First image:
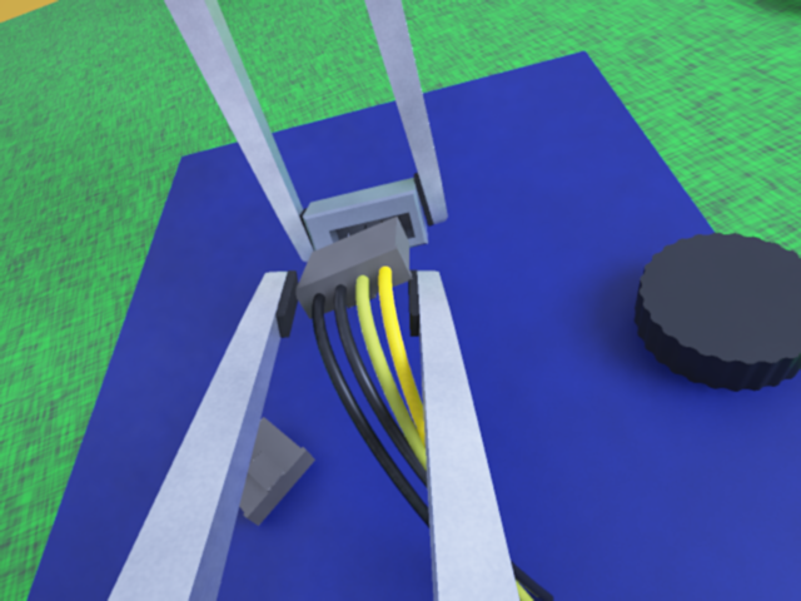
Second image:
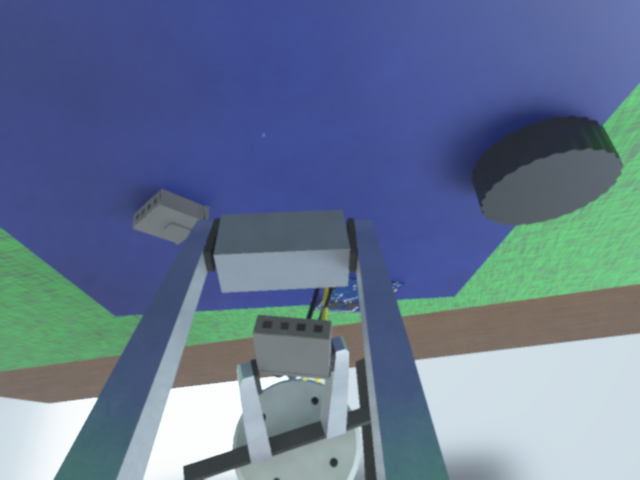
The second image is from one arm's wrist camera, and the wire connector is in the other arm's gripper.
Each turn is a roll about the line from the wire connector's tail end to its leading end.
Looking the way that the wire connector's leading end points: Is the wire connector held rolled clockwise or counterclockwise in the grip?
Counterclockwise
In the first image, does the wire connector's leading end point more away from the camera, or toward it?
Away
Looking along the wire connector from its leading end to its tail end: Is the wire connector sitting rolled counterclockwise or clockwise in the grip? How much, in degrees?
24 degrees clockwise
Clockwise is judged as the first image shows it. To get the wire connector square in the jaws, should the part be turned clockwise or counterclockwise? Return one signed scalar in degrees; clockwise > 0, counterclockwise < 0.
+24
